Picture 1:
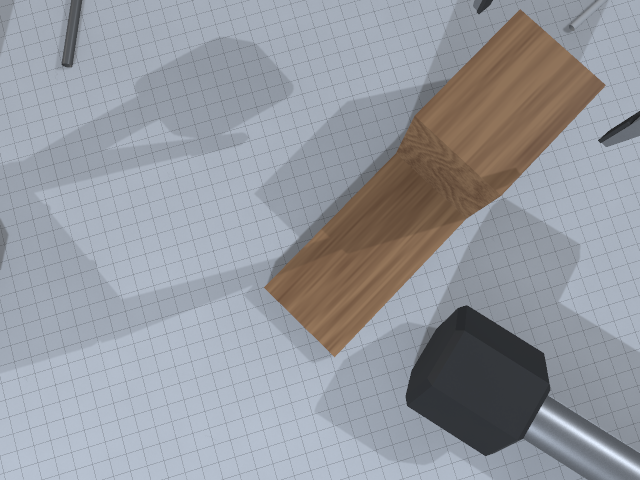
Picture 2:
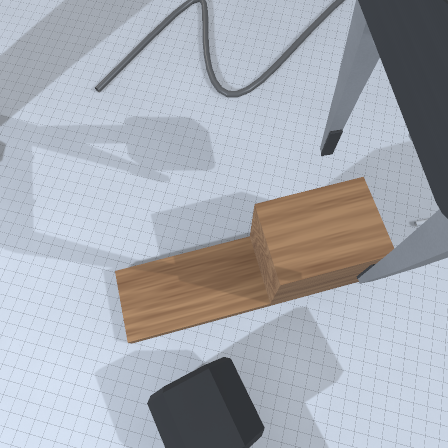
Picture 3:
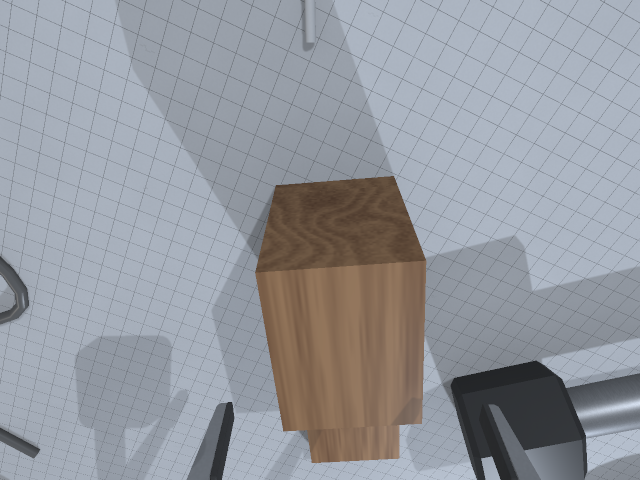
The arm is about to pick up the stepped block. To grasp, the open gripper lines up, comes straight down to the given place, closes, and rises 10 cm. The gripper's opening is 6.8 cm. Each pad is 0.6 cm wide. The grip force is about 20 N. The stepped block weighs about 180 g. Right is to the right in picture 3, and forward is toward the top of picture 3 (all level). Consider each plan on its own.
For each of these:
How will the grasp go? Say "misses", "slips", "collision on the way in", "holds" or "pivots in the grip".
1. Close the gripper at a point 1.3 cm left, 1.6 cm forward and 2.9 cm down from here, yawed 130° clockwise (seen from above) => slips
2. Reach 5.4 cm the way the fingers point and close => holds
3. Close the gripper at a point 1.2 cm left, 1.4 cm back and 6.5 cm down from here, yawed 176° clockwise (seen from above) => collision on the way in
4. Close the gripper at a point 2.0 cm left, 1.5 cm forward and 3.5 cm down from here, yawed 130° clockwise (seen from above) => slips
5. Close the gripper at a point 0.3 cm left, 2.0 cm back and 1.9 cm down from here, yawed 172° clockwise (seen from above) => misses
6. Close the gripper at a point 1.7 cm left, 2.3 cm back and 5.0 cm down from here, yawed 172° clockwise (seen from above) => collision on the way in
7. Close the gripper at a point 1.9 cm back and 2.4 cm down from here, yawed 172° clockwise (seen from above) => misses
